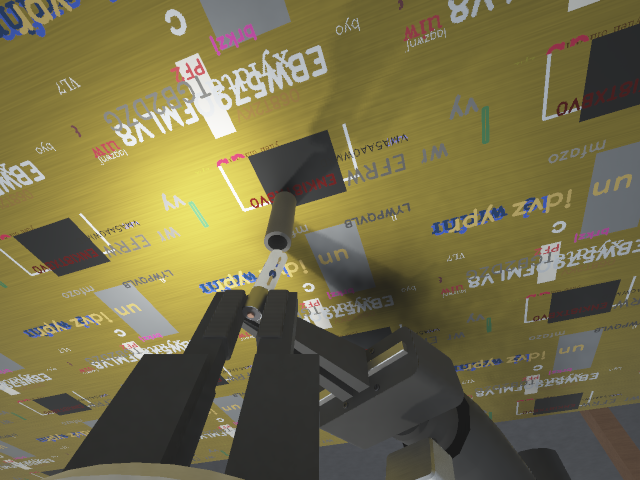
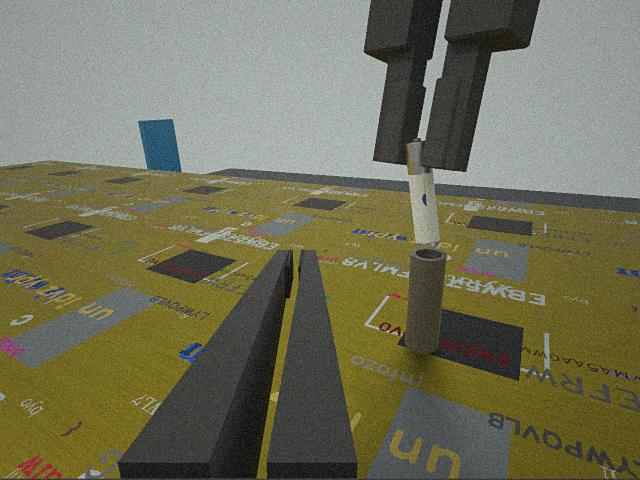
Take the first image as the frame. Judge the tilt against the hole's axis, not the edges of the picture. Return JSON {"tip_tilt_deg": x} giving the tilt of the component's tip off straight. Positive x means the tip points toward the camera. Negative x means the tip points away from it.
{"tip_tilt_deg": 2.9}

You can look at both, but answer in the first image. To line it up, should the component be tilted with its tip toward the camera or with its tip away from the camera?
Tilt it 2.9° with its tip away from the camera.

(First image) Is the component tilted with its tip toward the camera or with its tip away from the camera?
It's tilted 2.9° with its tip toward the camera.

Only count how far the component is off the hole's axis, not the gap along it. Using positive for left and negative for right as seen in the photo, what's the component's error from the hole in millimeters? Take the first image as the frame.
-2.2 mm

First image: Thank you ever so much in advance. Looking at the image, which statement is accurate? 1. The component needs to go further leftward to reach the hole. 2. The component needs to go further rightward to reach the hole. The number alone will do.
1

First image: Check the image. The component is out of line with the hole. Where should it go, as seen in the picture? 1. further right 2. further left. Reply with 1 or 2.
2

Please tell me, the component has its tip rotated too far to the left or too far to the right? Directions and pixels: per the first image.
Too far to the right.

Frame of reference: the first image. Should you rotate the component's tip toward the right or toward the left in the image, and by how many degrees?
Toward the left, 11.0°

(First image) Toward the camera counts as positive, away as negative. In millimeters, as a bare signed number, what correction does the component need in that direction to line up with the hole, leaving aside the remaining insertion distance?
3.5

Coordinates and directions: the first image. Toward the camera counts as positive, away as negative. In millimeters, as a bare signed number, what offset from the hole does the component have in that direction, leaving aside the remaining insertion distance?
-3.5
